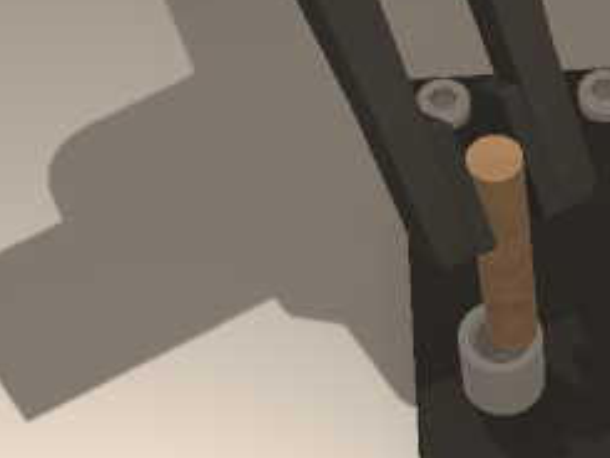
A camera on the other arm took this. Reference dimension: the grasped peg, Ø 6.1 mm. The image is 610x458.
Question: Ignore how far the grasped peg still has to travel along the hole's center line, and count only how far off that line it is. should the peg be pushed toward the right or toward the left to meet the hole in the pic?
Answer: toward the left

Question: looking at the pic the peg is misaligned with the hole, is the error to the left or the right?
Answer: to the right

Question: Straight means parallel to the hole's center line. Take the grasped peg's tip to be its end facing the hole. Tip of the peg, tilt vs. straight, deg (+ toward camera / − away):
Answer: 2°

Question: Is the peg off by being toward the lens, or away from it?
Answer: Away from the lens, 0.6 mm.
